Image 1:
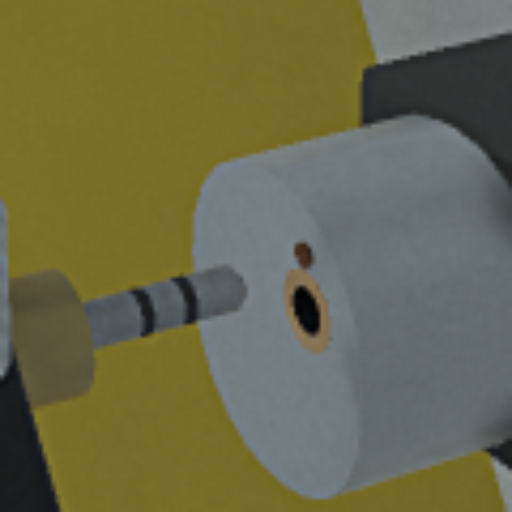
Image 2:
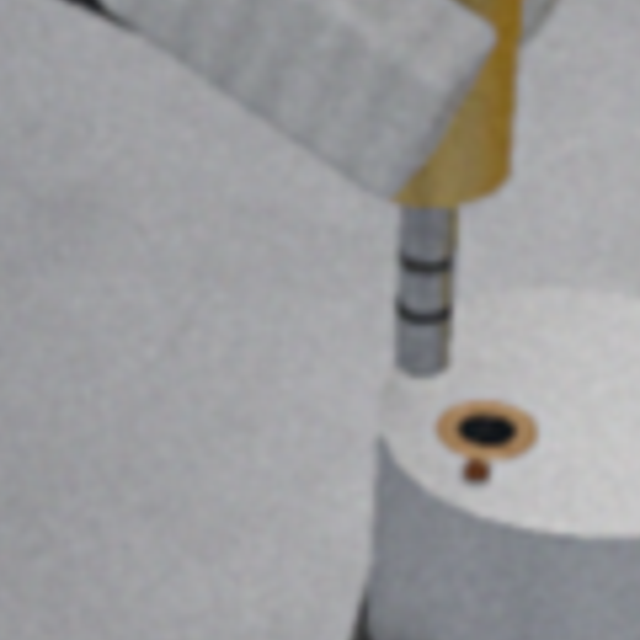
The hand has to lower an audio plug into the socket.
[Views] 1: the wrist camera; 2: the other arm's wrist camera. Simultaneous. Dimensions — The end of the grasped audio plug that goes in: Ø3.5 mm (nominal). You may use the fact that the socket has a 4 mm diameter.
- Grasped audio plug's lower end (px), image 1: [237, 286]
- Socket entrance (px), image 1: [307, 310]
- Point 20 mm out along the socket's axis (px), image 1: [72, 377]
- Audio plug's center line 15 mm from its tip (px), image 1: [52, 335]
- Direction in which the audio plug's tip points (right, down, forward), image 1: [0.92, -0.22, 0.33]
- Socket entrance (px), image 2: [487, 430]
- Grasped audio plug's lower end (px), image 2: [421, 367]
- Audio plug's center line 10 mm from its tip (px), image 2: [428, 225]
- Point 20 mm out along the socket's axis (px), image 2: [514, 151]
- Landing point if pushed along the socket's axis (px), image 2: [413, 476]
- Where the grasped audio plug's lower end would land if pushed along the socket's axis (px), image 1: [333, 259]
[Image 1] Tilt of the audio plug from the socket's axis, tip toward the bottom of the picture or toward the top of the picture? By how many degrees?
Down, 1°
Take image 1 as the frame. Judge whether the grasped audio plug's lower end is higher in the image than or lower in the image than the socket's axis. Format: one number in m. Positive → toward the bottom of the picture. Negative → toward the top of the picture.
-0.0032
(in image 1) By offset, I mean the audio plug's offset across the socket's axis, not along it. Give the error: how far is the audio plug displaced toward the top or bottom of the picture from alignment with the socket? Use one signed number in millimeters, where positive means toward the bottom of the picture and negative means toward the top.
-3.2 mm
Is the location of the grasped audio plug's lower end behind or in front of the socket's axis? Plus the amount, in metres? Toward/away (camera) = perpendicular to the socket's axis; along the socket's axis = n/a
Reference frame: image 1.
In front, 0.0063 m
